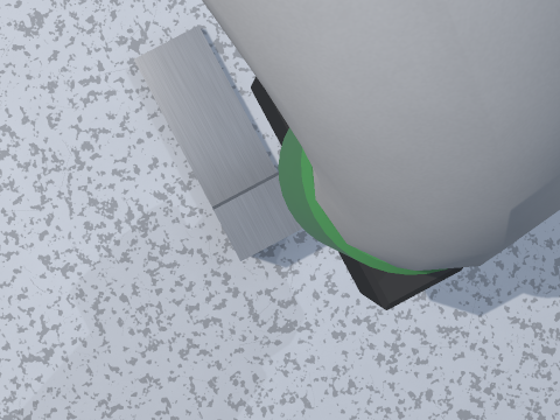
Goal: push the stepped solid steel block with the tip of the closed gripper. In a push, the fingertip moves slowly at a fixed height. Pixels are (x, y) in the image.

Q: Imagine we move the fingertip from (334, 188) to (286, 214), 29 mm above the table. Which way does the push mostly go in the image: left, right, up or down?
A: left

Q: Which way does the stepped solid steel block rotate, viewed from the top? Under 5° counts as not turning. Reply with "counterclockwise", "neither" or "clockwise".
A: clockwise
